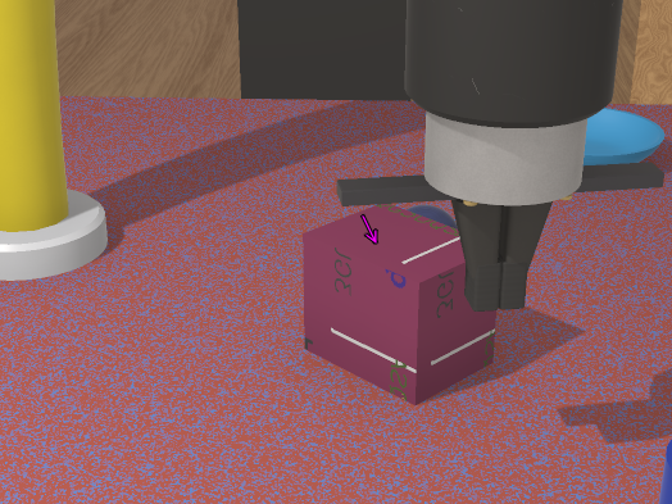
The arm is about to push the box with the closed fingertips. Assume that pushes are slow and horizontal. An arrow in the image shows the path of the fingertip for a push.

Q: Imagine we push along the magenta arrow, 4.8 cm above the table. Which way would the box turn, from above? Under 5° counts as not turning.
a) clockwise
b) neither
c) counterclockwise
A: b
